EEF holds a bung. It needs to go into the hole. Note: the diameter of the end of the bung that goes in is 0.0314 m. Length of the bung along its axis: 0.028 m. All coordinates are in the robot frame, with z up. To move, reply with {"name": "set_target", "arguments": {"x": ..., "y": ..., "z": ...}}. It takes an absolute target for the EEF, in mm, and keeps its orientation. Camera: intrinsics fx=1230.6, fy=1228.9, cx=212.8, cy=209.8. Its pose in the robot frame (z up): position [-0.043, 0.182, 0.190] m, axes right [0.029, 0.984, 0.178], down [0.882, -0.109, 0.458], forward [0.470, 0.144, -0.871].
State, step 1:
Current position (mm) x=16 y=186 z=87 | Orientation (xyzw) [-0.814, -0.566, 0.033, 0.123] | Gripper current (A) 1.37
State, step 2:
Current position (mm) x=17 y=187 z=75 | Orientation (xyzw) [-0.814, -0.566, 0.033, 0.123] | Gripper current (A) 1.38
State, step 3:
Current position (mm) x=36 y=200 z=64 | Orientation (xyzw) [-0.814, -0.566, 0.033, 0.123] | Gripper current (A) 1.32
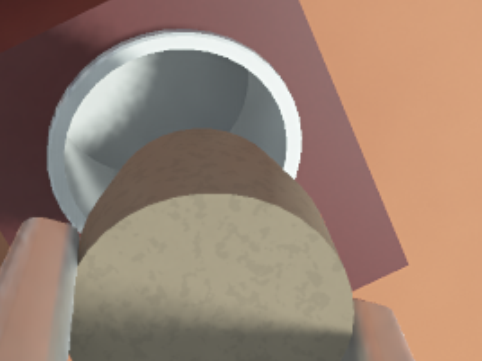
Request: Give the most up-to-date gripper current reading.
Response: 1.32 A
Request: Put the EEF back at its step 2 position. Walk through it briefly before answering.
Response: Now at x=36 y=200 z=64
Move by x=-19 y=-13 z=11
x: 36 - 19 = 17
y: 200 - 13 = 187
z: 64 + 11 = 75
Answer: {"name": "set_target", "arguments": {"x": 17, "y": 187, "z": 75}}
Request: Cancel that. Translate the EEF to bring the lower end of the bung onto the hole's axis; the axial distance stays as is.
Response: {"name": "set_target", "arguments": {"x": 34, "y": 199, "z": 64}}
